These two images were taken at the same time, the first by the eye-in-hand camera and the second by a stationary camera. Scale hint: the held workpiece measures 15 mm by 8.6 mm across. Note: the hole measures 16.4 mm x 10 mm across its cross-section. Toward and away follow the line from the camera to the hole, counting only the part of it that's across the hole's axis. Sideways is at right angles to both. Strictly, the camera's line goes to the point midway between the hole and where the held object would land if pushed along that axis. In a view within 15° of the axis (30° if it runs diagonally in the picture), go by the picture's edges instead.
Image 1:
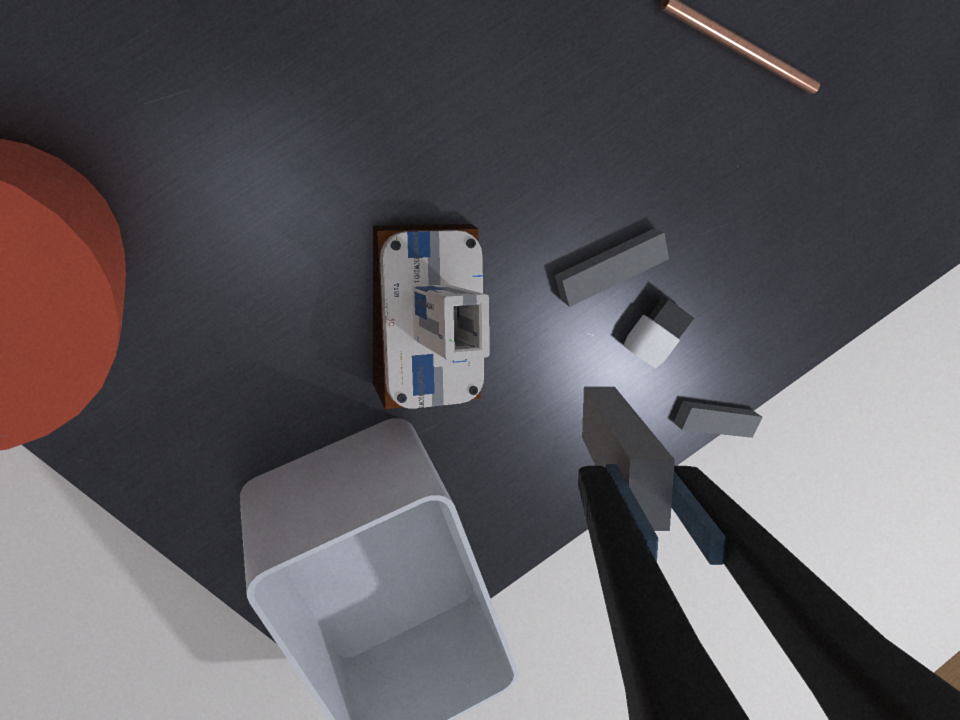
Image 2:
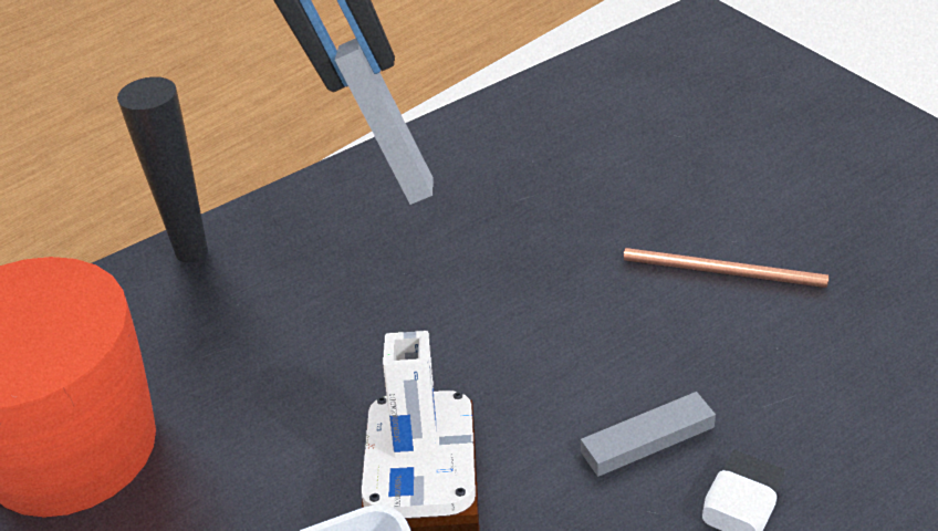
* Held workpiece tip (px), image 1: (598, 412)
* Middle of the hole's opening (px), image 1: (467, 327)
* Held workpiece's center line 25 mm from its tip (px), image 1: (616, 441)
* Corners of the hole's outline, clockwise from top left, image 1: (454, 306), (479, 304), (480, 348), (455, 350)
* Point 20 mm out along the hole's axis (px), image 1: (486, 335)
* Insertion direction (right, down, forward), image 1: [-0.35, -0.19, 0.92]
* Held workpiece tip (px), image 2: (421, 191)
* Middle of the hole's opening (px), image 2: (406, 347)
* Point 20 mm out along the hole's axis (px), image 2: (401, 303)
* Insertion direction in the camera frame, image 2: [0.06, 0.88, 0.47]
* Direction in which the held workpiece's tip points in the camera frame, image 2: [0.41, 0.80, 0.44]
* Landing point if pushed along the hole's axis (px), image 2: (437, 365)
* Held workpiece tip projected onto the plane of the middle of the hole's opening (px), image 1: (498, 362)
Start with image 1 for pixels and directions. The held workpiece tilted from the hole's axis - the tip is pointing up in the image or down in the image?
Up
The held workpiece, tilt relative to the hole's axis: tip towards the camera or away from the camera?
Away
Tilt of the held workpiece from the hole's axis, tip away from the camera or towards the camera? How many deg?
18° away
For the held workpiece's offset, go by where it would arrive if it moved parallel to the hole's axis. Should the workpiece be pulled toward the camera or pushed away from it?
pulled
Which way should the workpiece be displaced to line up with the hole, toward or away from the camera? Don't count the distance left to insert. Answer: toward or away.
toward
